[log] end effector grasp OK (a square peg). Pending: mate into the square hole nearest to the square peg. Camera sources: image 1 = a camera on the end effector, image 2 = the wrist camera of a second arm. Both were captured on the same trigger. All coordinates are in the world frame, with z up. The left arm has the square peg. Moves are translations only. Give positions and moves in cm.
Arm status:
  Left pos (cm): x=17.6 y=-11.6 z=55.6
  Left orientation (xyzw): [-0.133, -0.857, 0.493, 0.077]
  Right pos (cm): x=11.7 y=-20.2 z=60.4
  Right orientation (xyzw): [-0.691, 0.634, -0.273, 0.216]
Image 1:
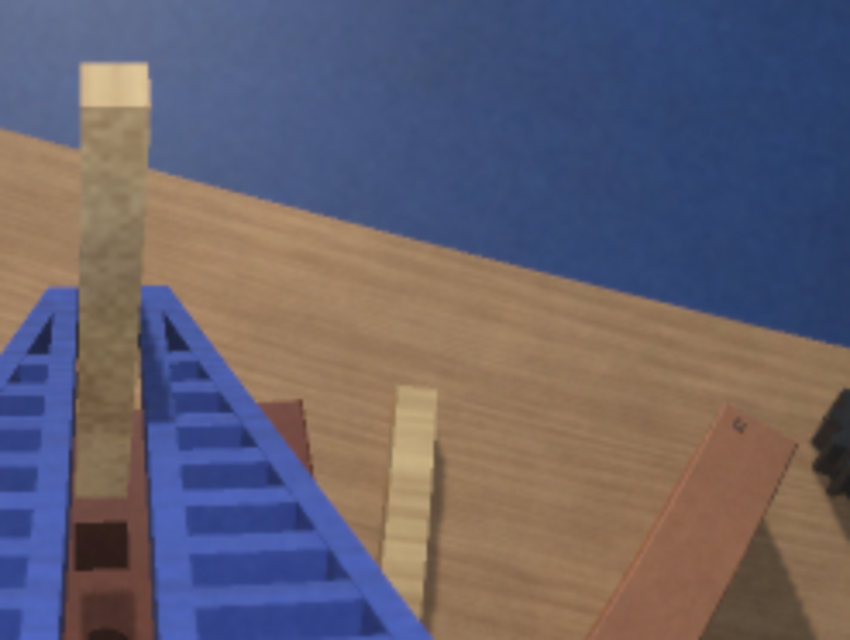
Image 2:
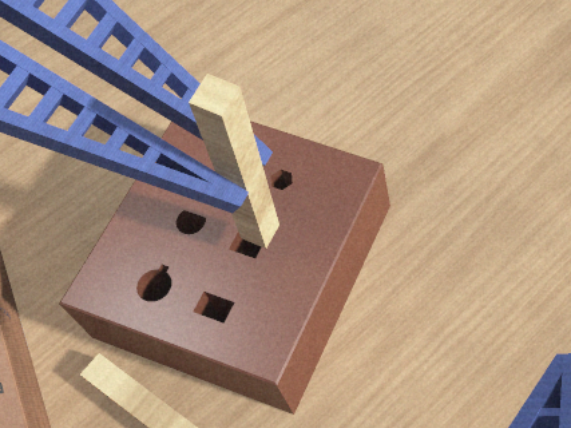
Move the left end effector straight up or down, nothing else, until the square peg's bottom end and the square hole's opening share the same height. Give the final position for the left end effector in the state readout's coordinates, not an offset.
x=17.6 y=-11.6 z=54.4
